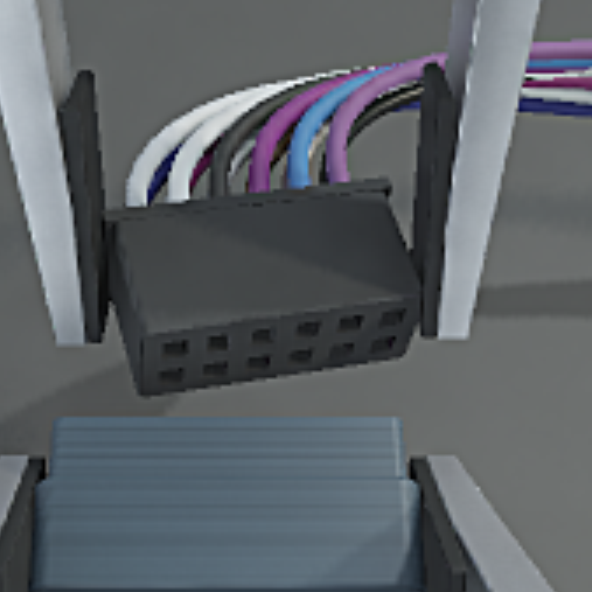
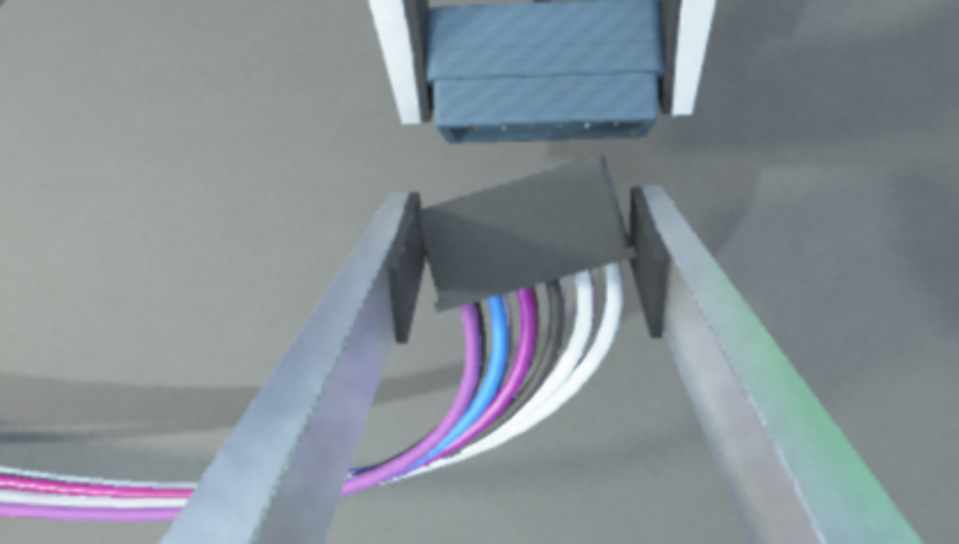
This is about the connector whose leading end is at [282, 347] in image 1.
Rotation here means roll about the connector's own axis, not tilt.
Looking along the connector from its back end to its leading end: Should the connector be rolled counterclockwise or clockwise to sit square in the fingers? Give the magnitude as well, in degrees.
9 degrees clockwise
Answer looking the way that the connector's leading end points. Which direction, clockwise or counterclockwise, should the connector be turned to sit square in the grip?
clockwise
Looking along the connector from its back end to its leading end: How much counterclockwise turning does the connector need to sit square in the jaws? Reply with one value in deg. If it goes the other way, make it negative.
-9
